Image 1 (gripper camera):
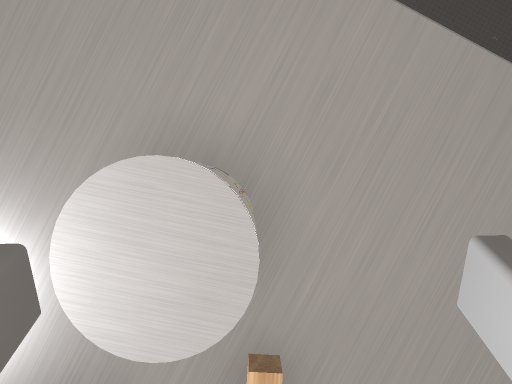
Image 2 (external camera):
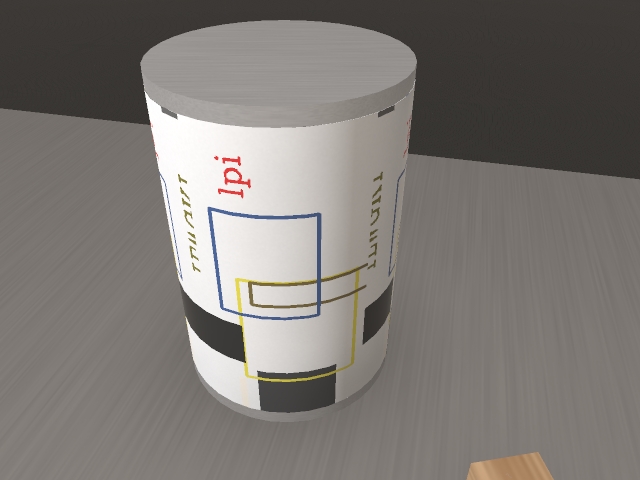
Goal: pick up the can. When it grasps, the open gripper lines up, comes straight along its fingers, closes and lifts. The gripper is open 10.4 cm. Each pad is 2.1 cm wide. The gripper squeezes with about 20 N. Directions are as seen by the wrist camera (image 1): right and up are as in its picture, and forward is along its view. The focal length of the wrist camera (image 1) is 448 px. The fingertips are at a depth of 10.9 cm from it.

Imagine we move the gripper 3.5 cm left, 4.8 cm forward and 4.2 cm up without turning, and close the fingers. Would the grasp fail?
Yes

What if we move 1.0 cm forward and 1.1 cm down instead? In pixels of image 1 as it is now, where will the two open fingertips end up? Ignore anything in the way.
(53, 315) and (445, 307)

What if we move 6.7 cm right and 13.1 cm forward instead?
(281, 232) and (474, 229)

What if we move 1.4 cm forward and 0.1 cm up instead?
(59, 268) and (439, 261)

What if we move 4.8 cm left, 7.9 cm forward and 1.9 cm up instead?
(12, 197) and (262, 193)

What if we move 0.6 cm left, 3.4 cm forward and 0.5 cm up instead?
(68, 242) and (394, 237)

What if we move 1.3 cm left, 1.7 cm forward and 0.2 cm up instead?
(18, 263) and (389, 256)

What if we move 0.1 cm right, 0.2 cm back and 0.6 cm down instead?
(34, 306) and (470, 298)

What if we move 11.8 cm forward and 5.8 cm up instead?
(149, 120) and (355, 117)
